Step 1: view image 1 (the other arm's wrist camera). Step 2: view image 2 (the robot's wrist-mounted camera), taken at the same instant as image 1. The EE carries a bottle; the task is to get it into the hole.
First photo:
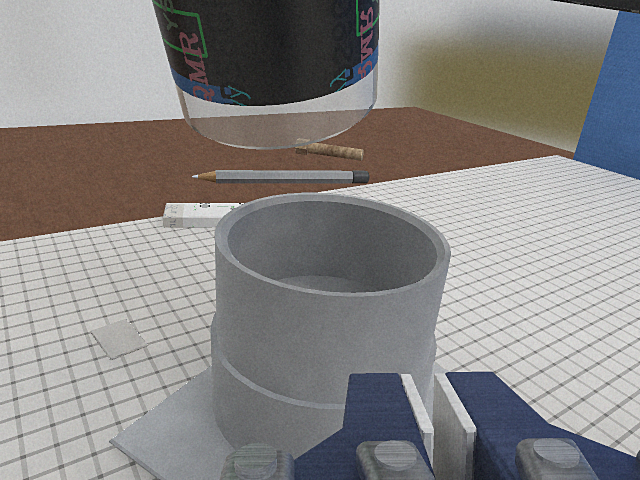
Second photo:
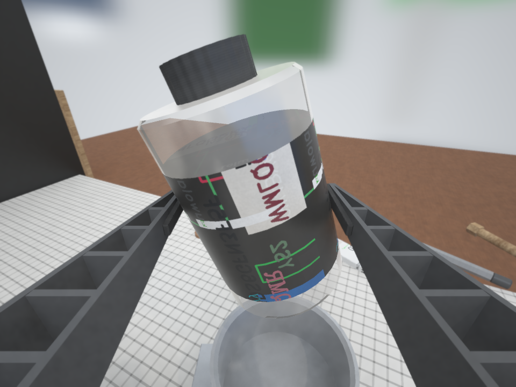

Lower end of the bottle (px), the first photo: x=280, y=101
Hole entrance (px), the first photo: x=333, y=233
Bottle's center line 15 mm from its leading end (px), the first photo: x=274, y=53
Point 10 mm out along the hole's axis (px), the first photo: x=335, y=204
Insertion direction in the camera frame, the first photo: [-0.08, 0.90, 0.43]
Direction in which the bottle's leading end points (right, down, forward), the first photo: [0.06, 0.74, 0.67]
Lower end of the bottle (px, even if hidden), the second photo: x=283, y=266
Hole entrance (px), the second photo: x=282, y=353
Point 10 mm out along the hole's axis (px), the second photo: x=283, y=341
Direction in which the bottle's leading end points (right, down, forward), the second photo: [0.31, 0.82, 0.48]
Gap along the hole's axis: 37.4 mm
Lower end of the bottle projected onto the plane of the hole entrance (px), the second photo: x=280, y=312
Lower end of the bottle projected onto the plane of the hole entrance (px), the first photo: x=276, y=214
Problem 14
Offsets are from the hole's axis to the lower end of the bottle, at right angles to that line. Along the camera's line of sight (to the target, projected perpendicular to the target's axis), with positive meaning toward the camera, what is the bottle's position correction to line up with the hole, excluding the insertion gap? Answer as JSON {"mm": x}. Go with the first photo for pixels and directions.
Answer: {"mm": 12.7}
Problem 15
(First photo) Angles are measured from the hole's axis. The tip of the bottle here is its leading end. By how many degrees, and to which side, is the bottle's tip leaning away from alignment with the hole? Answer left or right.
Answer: 7.7 degrees, right
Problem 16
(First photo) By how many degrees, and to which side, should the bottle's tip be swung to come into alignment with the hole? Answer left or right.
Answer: 7.7 degrees, left
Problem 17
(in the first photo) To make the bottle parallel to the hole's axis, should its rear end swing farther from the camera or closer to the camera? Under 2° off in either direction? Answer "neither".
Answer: Farther
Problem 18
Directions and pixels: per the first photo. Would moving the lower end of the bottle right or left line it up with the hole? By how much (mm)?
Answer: 19.0 mm right
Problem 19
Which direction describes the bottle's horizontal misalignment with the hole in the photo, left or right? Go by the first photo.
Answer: Left
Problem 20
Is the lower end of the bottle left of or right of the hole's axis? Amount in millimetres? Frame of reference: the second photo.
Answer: 2.8 mm left
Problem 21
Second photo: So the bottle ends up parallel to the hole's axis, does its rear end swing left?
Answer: No
